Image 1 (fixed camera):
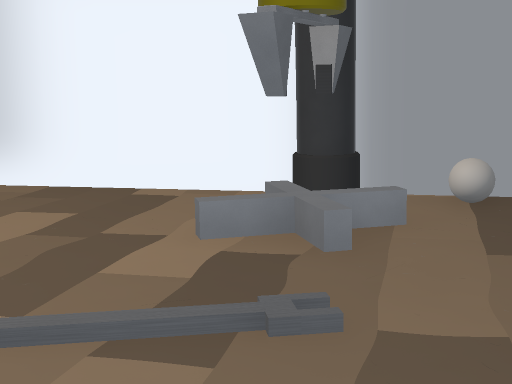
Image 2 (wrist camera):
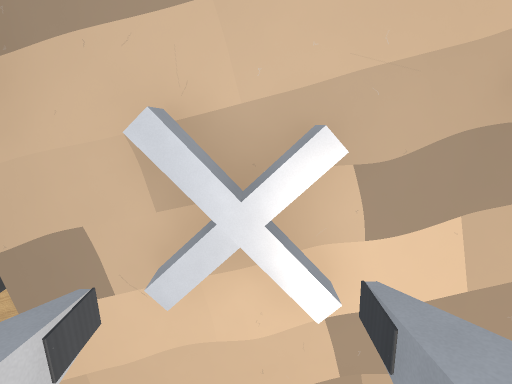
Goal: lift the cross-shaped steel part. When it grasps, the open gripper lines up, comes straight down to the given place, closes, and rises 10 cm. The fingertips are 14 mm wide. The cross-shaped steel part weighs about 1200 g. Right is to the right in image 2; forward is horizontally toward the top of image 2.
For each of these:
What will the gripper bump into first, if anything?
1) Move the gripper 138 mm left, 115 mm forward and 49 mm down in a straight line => Nothing
